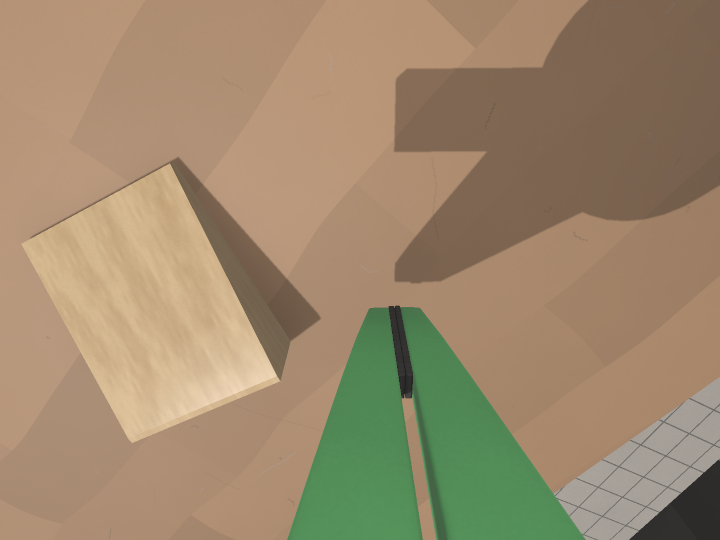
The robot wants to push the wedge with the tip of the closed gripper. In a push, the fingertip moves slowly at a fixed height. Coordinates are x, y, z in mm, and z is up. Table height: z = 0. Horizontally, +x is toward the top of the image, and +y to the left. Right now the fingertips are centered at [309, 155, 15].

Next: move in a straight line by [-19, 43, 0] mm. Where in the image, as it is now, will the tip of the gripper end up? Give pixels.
[251, 369]

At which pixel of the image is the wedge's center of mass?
[172, 325]

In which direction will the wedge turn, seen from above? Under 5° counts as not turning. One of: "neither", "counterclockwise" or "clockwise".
clockwise

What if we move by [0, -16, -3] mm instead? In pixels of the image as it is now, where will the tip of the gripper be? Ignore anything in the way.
[445, 309]
